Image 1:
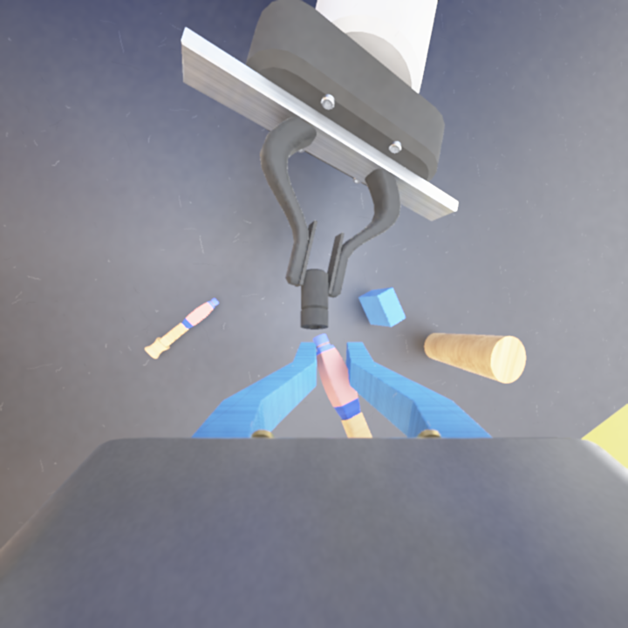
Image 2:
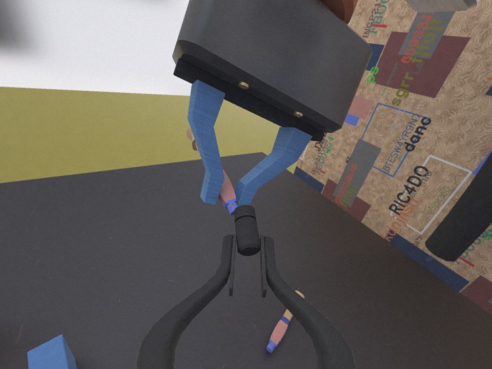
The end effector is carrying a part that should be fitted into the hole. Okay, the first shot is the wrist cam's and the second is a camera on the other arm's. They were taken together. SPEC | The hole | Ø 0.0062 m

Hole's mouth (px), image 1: (314, 327)
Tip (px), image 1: (319, 336)
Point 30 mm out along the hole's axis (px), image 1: (314, 402)
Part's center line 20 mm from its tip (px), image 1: (336, 380)
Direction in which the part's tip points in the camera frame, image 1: [-0.37, -0.91, 0.20]
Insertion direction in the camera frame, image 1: [0.00, -0.97, 0.23]
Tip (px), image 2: (235, 212)
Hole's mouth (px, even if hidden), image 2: (244, 211)
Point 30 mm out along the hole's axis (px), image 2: (239, 173)
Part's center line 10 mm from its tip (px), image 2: (228, 198)
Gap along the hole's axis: 3 mm
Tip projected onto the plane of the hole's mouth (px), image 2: (235, 216)
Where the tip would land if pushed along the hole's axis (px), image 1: (319, 329)
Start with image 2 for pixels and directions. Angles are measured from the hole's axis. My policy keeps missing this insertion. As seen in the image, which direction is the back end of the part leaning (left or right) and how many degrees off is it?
Left, 19 degrees
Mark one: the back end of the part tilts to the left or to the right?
left
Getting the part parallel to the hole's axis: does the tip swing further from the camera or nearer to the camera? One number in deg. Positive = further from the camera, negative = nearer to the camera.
-12
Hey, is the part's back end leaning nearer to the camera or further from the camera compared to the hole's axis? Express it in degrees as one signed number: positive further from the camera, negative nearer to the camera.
-12
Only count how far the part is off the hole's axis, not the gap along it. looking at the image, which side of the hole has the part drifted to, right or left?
left
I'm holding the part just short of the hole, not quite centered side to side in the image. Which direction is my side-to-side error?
Leftward.
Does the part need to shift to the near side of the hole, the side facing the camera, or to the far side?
near
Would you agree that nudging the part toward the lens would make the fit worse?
No
